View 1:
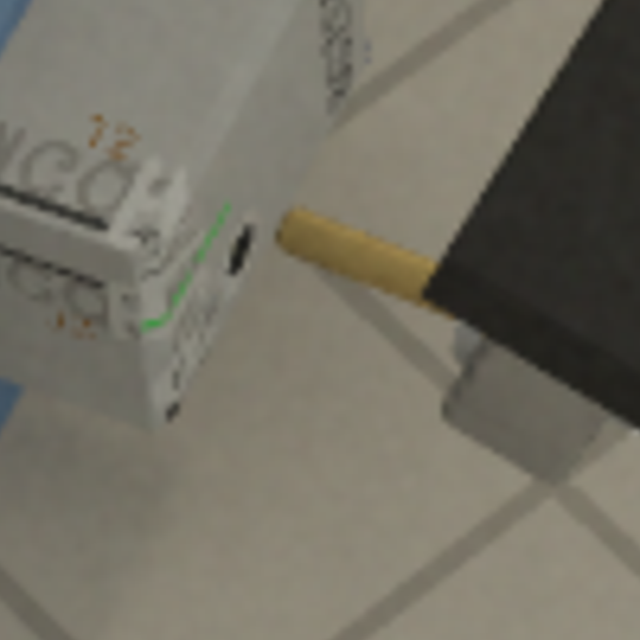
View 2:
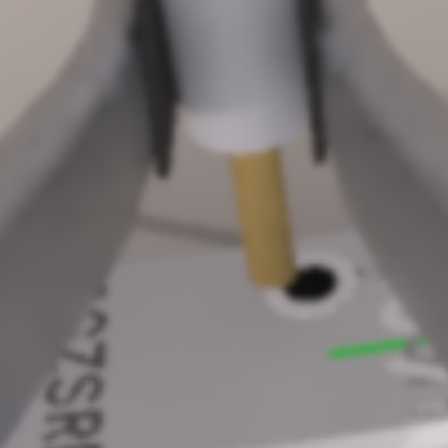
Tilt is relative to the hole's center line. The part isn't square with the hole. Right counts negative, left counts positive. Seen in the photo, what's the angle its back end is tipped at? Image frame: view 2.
-2.8°

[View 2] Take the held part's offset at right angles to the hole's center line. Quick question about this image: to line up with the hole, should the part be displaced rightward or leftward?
It should be displaced rightward.

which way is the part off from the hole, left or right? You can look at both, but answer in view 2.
left

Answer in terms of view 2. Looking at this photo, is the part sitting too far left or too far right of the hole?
It's sitting too far left.

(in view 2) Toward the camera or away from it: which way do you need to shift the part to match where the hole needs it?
Away
